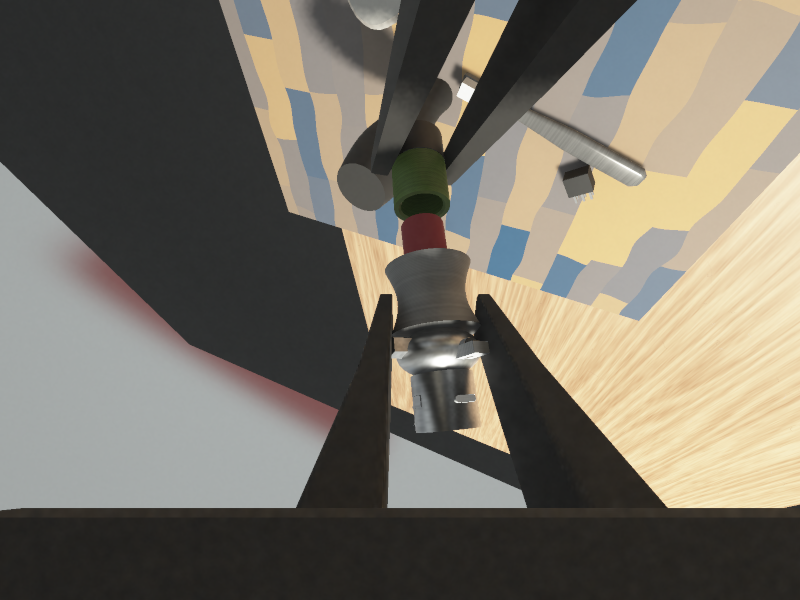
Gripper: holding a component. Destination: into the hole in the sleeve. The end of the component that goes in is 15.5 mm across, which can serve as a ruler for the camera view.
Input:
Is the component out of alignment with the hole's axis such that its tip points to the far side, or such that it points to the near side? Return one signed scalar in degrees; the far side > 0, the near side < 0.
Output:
-1.5
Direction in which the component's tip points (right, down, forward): [-0.09, -0.94, 0.33]
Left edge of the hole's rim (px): [401, 210]
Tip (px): [421, 224]
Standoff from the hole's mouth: 7 mm

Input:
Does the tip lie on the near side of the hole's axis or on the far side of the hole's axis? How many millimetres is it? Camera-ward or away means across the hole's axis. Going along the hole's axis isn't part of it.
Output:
0 mm
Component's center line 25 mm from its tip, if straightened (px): [427, 287]
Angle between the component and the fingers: 43.6 degrees
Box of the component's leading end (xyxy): [402, 213, 441, 234]
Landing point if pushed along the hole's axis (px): [420, 208]
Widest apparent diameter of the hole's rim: 42 px
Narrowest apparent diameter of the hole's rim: 25 px
